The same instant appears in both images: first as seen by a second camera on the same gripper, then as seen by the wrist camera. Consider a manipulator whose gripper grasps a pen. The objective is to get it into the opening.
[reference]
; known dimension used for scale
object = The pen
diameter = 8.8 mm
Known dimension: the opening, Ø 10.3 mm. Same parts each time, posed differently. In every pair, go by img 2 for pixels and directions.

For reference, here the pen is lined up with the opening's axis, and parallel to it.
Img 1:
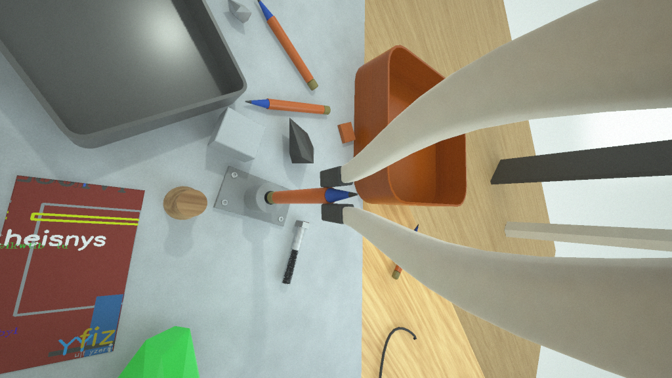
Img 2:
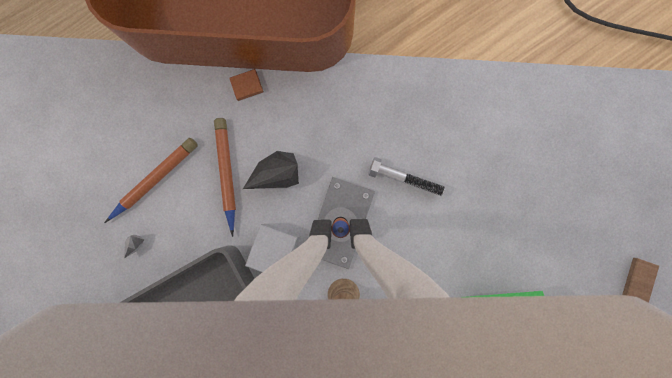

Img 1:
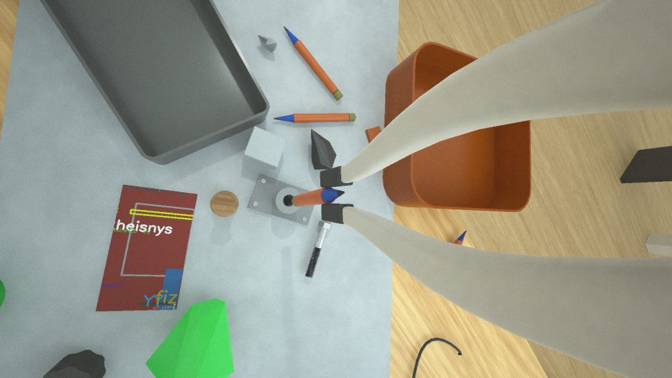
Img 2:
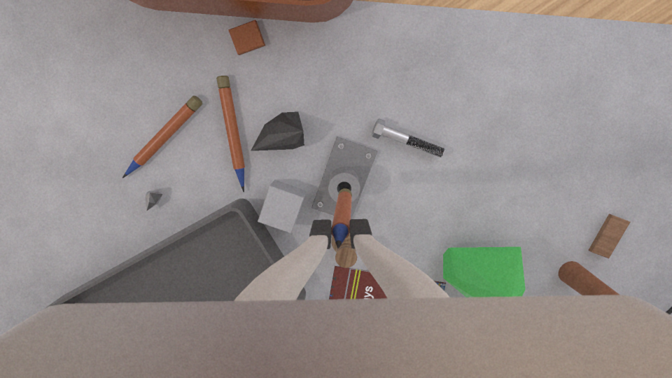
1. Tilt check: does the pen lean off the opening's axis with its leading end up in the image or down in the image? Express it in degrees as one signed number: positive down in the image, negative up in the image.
0
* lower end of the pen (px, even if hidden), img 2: (345, 194)
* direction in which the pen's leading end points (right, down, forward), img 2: [0.05, -0.23, 0.97]
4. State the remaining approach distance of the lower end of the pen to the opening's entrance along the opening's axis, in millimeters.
Hard to tell from this far: roughly 1 to 27 mm. A closer look would help.

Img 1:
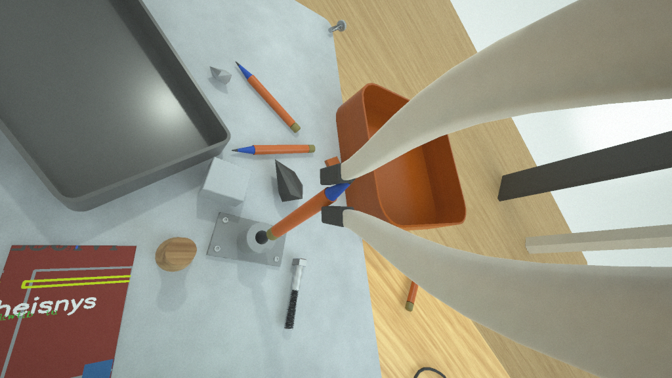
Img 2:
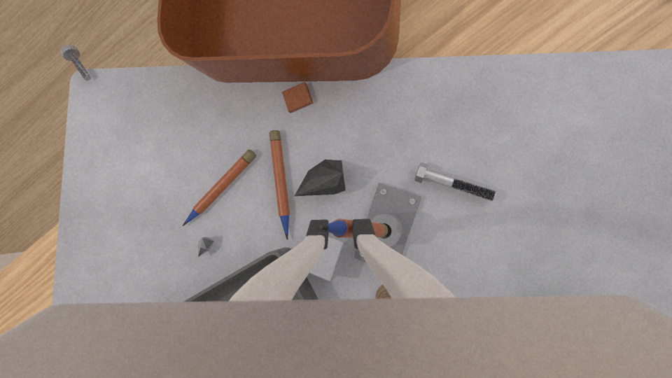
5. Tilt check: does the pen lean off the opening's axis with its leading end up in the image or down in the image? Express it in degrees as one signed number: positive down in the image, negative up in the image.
+4
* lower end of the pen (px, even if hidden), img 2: (381, 230)
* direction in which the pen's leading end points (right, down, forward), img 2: [0.40, 0.12, 0.91]
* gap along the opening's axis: 14.0 mm

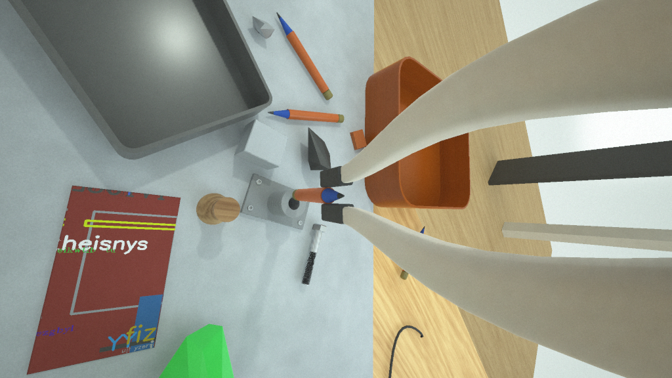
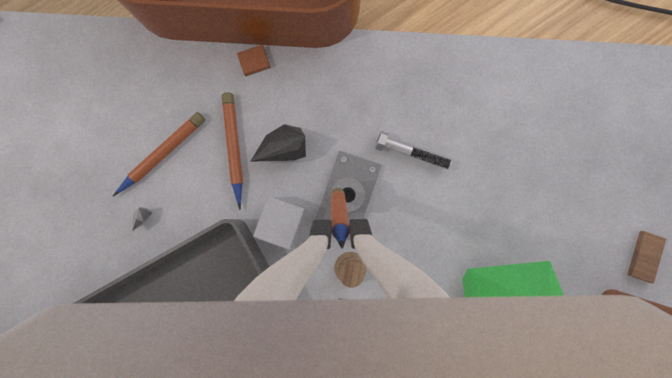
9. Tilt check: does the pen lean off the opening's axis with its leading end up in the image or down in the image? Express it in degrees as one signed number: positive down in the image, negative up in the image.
-19
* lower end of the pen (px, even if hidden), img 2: (337, 193)
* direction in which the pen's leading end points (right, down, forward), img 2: [-0.02, -0.24, 0.97]
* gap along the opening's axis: 4.7 mm

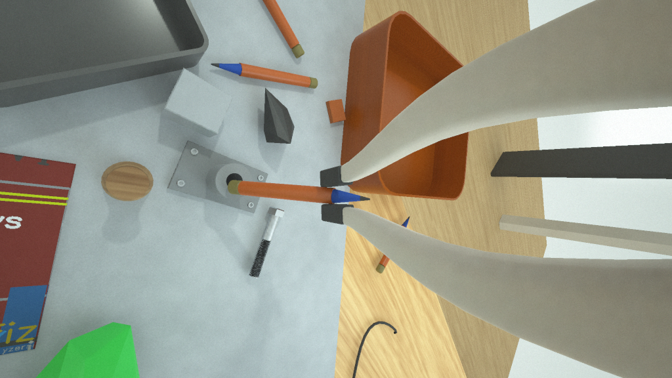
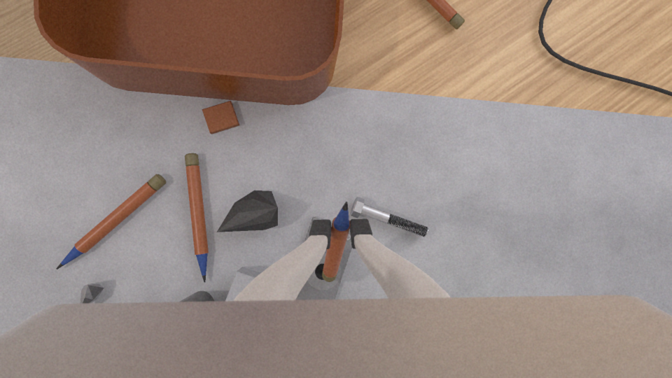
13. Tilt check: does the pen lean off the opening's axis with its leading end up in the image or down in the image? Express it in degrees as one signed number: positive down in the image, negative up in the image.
+29
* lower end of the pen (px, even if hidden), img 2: (329, 275)
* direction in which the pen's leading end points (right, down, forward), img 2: [-0.11, 0.55, 0.83]
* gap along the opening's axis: 1.8 mm

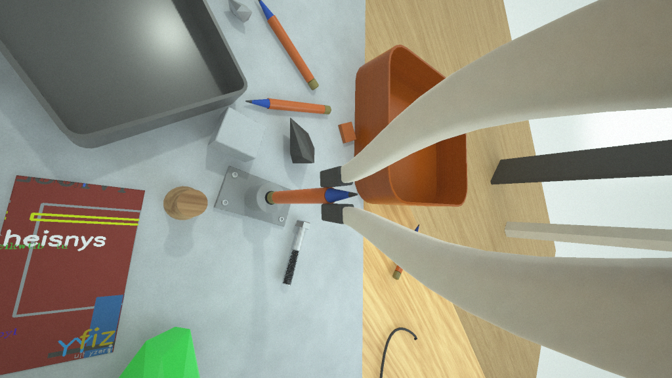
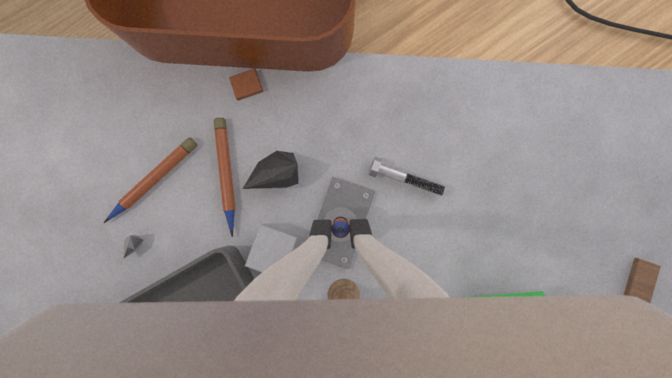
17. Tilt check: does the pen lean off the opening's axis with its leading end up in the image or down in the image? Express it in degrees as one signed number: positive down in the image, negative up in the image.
0
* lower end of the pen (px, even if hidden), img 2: (340, 224)
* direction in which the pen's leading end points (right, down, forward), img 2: [0.01, 0.07, 1.00]
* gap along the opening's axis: 1.1 mm
